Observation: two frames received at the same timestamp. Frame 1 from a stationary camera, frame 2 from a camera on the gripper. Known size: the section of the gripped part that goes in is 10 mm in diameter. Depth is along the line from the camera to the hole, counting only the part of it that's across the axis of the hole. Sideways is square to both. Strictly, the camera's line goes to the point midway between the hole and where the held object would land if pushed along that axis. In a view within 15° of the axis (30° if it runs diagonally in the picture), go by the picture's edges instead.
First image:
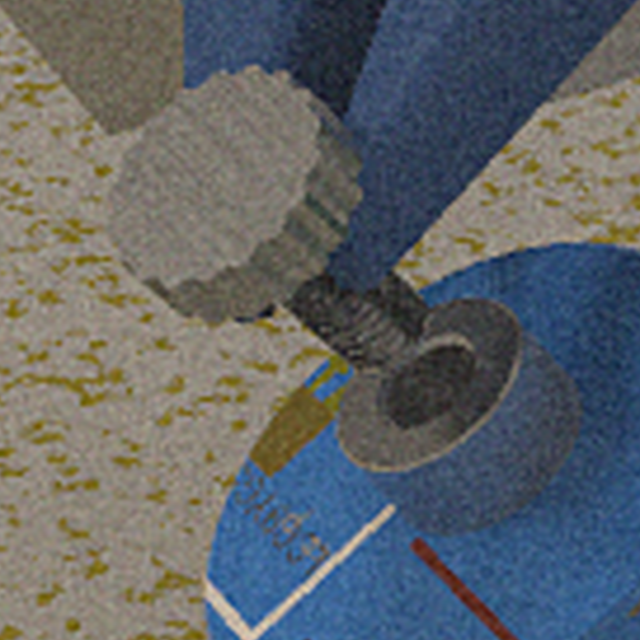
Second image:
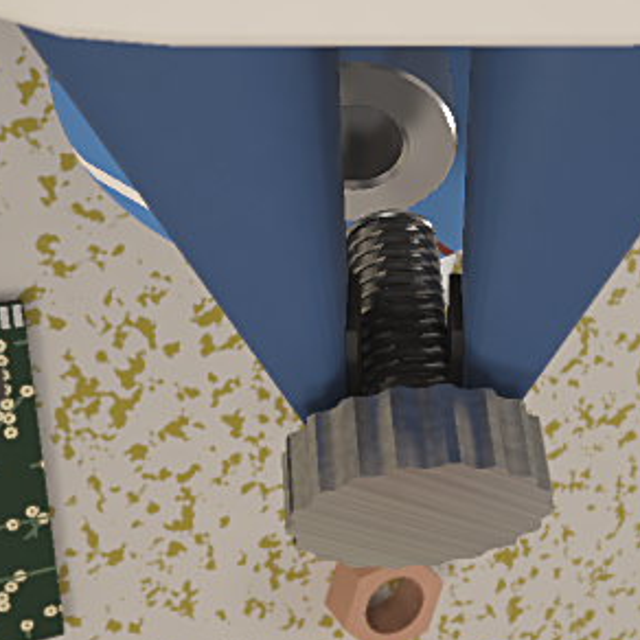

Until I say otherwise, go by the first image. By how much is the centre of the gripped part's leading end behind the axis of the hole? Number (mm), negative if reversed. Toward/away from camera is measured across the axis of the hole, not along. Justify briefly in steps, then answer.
The first image: leading end at (388, 333), hole at (426, 381)
The second image: leading end at (388, 236), hole at (354, 148)
Let g be the gap along the axis, d the offset away from the first image's camera, and s the offset to the right in the first image
s ≈ 0.4 mm
In the first image it looks 6.0 mm out along the axis: 0.8 g + 0.6 d = 6.0
In the second image it looks 8.9 mm out along the axis: 0.65 g - 0.54 d - 0.53 s = 8.9
Solving: g = 10.6 mm, d = -4.1 mm
Final answer: -4.1

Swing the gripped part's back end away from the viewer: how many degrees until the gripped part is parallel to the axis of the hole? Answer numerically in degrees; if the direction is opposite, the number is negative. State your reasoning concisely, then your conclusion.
Leading end at (388, 333)
30 mm back along its center line: (219, 181)
If it were straight, that would be at (214, 143)
The difference has a component of 27.5 px toward the viewer
At about 5.83 px/mm, that's 27.5 / 5.83 = 4.7 mm
Its back end leans asin(4.7 / 30) = 9° that way, so its leading end points away from the viewer
Final answer: 9
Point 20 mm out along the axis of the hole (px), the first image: (314, 259)
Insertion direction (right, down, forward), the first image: [0.62, 0.59, 0.51]
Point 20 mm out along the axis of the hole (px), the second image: (357, 287)
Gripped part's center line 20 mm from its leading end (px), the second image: (408, 409)
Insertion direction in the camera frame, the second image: [-0.04, -0.77, 0.63]
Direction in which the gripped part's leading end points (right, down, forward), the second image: [-0.10, -0.86, 0.50]
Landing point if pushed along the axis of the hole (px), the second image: (385, 167)
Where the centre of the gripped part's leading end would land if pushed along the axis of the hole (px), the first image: (447, 397)

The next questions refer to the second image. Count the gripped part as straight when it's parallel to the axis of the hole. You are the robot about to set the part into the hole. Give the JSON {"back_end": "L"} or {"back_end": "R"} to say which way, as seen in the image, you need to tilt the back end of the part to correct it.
{"back_end": "L"}
